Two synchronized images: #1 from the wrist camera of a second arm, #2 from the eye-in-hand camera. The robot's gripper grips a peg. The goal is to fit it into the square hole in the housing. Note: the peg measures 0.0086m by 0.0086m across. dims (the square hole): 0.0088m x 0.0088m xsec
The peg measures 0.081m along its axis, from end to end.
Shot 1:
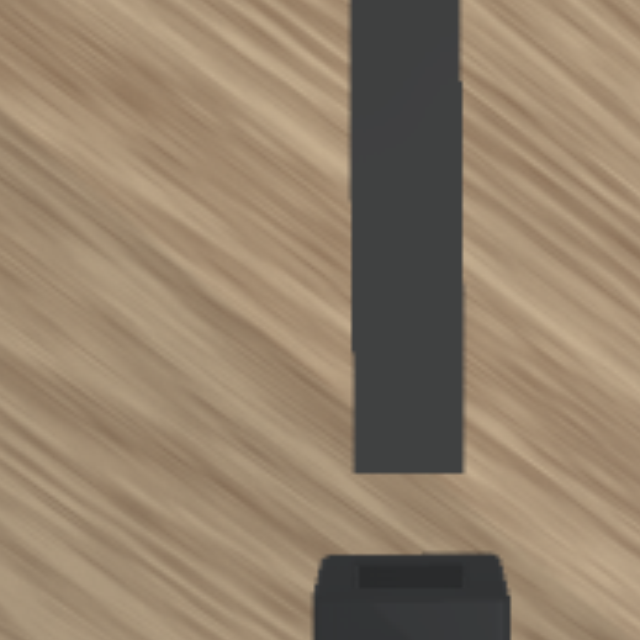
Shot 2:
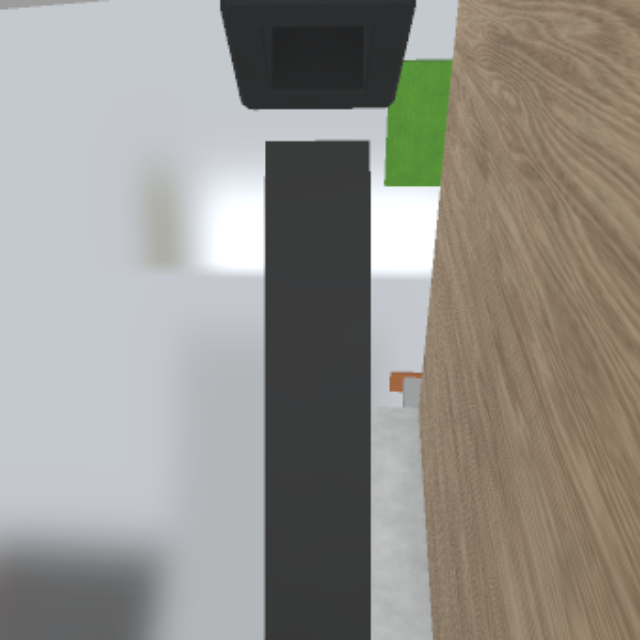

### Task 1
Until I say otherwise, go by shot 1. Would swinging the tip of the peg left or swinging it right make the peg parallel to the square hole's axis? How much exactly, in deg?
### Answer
0°
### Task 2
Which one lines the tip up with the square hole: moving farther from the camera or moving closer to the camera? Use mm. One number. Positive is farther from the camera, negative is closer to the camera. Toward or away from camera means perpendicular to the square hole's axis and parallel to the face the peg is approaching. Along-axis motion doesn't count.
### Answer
0
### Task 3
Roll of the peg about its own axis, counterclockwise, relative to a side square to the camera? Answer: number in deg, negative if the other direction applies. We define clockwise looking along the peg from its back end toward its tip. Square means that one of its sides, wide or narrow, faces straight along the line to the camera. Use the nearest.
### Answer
0
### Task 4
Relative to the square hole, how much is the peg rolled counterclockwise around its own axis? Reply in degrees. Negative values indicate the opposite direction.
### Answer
0
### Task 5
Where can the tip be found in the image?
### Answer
[409, 464]
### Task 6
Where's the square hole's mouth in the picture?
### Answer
[410, 573]
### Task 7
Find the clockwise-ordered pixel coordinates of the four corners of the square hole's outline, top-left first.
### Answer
[357, 562], [463, 560], [467, 586], [354, 587]
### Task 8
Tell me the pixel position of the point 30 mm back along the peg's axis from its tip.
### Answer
[405, 89]
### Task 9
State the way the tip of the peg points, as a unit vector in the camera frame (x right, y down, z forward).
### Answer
[0.01, 1.00, 0.06]
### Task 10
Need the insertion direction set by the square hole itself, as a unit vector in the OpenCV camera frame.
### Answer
[0.01, 1.00, 0.06]
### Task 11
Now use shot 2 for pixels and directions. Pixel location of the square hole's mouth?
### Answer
[317, 63]
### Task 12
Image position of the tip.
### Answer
[317, 165]
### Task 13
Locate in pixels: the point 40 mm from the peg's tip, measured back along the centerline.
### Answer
[317, 617]
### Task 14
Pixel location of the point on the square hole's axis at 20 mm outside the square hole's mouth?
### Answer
[317, 287]
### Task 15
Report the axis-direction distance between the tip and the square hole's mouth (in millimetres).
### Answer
9 mm
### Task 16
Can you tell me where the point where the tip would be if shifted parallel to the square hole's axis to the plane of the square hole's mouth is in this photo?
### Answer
[317, 63]
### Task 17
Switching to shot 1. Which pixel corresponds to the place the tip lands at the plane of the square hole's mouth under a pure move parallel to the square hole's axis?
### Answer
[410, 573]
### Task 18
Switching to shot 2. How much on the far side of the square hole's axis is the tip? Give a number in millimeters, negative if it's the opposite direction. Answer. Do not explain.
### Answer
0
